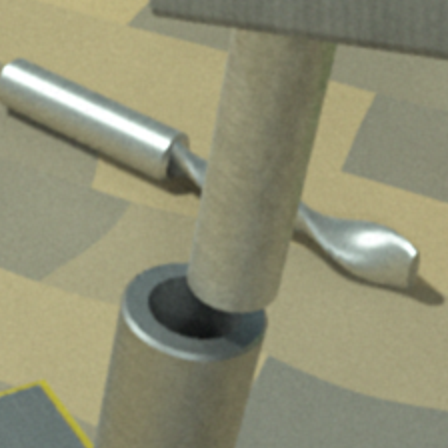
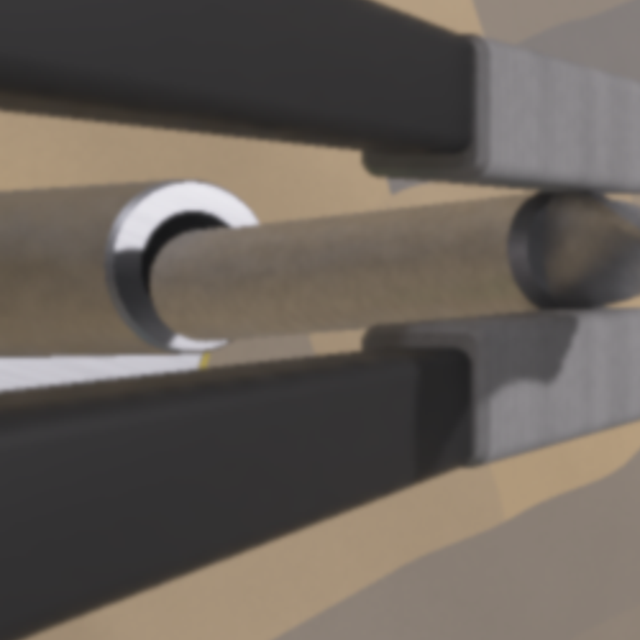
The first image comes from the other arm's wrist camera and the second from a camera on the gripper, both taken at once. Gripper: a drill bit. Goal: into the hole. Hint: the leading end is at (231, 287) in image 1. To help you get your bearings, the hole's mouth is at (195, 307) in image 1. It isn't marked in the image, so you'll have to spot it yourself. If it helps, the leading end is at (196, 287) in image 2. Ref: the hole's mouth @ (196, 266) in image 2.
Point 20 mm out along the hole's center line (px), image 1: (234, 136)
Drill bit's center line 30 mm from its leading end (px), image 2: (501, 257)
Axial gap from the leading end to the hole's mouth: 3 mm
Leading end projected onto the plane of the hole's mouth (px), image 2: (167, 288)
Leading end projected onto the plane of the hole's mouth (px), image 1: (225, 311)
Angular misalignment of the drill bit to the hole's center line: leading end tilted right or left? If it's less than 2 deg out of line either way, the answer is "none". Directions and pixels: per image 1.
none
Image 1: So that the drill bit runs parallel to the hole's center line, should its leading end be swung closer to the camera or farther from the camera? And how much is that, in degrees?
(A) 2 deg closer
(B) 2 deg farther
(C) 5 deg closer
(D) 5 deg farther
A
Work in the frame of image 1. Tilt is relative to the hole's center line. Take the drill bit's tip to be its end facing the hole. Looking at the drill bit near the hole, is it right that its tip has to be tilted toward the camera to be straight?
Yes
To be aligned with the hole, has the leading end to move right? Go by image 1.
No
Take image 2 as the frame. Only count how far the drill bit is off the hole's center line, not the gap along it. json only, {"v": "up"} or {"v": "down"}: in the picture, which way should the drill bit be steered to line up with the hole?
{"v": "up"}
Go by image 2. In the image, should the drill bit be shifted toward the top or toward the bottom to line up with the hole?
Toward the top
